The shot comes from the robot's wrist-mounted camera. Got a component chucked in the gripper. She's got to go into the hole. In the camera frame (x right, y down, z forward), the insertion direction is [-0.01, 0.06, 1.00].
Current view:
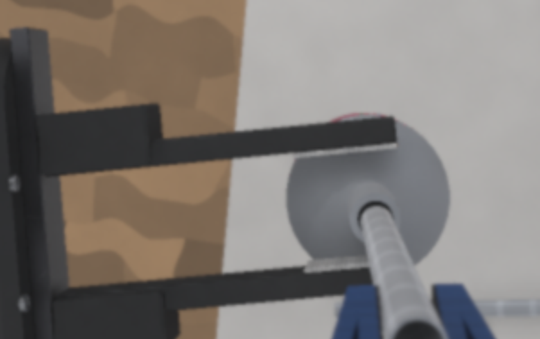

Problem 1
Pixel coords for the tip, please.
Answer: (376, 222)
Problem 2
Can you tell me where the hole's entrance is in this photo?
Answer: (375, 218)
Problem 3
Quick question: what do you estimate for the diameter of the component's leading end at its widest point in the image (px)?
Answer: 32 px
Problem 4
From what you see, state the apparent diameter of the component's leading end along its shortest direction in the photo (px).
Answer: 31 px
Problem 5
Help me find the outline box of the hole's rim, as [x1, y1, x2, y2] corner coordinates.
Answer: [357, 200, 393, 237]
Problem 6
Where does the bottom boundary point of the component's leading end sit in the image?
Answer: (376, 238)
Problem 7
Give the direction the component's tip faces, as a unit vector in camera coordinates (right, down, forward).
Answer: [-0.01, 0.06, 1.00]
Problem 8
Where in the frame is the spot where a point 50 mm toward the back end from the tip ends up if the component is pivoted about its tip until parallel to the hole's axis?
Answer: (387, 253)
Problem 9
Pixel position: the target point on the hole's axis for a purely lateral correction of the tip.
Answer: (376, 222)
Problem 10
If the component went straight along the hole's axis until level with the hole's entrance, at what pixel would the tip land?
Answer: (375, 218)
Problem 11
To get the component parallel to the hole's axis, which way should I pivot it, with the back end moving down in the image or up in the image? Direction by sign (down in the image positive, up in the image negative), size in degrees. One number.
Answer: 0
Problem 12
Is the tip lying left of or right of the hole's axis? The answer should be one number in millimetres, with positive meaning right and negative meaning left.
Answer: 0.0
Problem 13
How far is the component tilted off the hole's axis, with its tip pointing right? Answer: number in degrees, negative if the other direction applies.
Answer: 0
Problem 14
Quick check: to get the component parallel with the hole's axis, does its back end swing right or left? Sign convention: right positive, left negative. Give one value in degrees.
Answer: 0
